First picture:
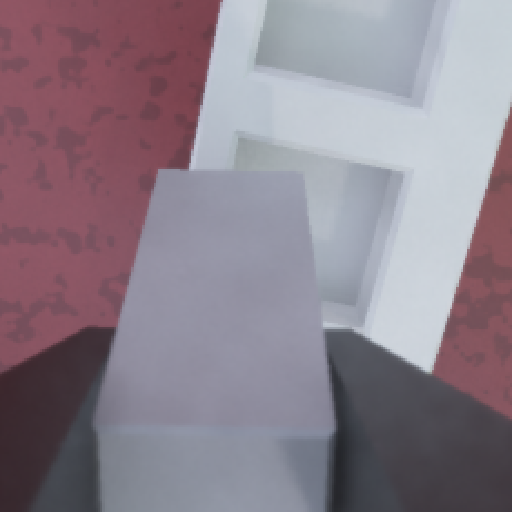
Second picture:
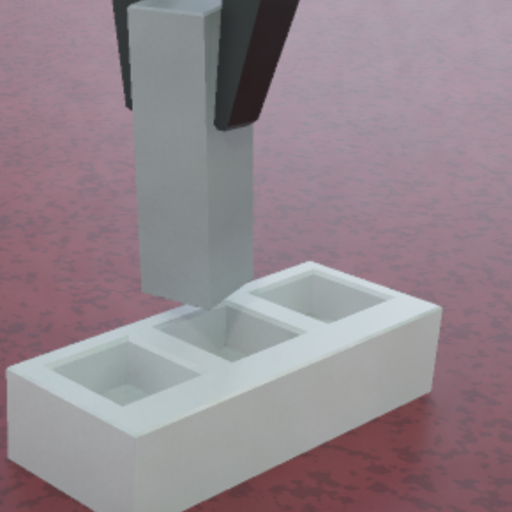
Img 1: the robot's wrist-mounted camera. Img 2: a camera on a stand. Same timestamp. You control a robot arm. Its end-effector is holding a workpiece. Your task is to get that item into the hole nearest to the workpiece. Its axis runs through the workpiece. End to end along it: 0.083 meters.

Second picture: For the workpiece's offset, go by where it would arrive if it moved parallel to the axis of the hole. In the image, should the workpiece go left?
No
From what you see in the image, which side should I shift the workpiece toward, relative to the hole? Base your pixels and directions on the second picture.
The right
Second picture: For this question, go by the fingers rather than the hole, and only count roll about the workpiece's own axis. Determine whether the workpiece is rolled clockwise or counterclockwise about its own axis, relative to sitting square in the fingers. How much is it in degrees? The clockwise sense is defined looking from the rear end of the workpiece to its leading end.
0 degrees
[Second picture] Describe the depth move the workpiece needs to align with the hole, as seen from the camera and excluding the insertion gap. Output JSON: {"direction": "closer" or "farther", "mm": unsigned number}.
{"direction": "closer", "mm": 8.6}
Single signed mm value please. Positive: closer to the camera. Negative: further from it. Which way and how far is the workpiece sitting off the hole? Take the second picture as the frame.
-8.6
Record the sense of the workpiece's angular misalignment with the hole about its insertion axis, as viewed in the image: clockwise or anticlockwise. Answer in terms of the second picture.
anticlockwise
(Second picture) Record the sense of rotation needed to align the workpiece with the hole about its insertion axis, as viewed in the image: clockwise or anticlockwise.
clockwise
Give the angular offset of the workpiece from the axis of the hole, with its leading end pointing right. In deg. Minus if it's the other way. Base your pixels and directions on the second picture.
4
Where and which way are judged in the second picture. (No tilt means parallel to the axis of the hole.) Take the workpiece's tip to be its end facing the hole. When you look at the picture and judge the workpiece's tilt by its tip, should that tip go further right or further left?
The tip should go further left.
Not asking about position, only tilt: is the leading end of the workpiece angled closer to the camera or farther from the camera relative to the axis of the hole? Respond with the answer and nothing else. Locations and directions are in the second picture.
farther
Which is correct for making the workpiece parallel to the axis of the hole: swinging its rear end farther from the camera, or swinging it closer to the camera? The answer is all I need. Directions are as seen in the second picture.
farther
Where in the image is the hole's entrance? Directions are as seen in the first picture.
(303, 238)
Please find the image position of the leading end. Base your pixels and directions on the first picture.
(230, 237)
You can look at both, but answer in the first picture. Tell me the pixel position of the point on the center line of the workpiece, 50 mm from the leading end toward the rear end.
(222, 377)
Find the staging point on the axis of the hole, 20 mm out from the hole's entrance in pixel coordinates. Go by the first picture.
(310, 270)
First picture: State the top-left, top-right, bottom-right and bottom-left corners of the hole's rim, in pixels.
(239, 138), (405, 174), (363, 331), (205, 299)
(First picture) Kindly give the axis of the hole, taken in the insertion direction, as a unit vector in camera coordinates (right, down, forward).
[-0.02, -0.37, 0.93]
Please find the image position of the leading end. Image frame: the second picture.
(197, 286)
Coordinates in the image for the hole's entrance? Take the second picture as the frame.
(229, 329)
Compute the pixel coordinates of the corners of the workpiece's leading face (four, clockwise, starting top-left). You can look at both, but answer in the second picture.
(144, 293), (187, 264), (250, 280), (209, 310)
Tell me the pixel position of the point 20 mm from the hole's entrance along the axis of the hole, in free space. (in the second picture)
(233, 263)
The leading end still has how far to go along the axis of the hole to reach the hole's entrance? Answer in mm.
9.2 mm
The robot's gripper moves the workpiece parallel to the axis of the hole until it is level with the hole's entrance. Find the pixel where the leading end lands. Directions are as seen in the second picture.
(196, 315)
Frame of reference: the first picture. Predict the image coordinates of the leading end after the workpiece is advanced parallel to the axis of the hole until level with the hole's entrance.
(230, 224)
